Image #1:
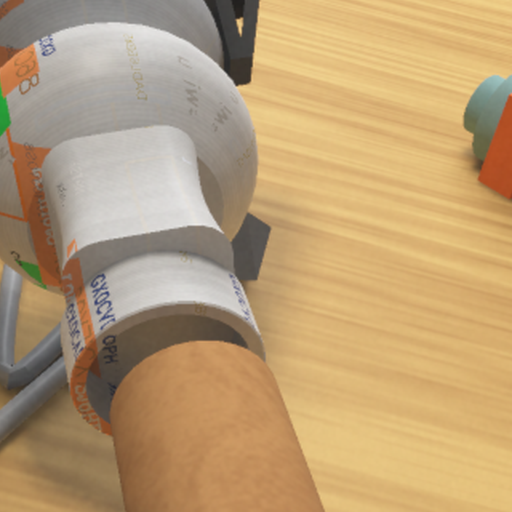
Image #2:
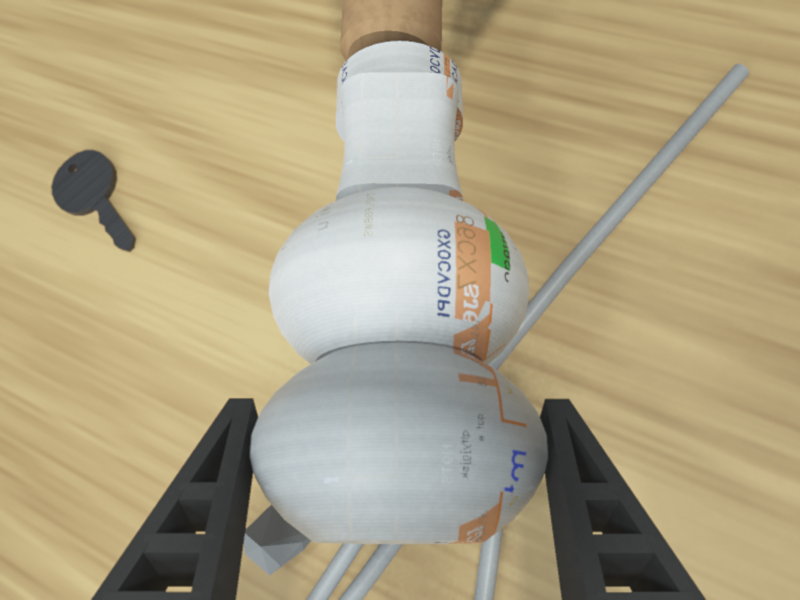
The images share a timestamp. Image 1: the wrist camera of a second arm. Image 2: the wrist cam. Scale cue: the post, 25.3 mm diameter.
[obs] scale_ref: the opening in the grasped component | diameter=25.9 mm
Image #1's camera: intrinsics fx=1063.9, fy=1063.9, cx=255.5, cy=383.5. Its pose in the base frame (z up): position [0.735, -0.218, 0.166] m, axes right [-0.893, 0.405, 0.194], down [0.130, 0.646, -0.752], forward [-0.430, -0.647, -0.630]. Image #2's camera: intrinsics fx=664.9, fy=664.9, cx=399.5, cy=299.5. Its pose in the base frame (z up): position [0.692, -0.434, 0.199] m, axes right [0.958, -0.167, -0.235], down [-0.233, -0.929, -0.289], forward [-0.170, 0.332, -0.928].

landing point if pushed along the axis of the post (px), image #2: [400, 59]
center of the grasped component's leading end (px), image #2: [399, 85]
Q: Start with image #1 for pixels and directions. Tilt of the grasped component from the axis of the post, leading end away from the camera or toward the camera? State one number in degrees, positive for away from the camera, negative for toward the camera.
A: 7
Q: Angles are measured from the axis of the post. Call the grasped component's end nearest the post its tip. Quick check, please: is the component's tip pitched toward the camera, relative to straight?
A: No
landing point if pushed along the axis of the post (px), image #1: [177, 407]
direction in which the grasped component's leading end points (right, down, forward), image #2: [0.00, -0.93, 0.36]
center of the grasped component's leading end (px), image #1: [170, 377]
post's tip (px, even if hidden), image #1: [193, 401]
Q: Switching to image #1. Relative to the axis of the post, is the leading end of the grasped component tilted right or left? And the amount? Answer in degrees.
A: right, 1°
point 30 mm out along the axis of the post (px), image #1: [163, 289]
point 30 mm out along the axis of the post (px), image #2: [386, 168]
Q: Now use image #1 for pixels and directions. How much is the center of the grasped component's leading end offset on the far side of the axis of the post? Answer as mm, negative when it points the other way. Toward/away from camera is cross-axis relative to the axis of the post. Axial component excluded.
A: 0.4
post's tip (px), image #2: [390, 57]
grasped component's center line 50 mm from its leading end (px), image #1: [117, 187]
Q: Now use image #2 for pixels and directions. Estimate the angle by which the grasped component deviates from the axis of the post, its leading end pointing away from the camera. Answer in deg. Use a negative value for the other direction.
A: 7
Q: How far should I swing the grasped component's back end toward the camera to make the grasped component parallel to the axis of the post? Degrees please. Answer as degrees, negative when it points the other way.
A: -7
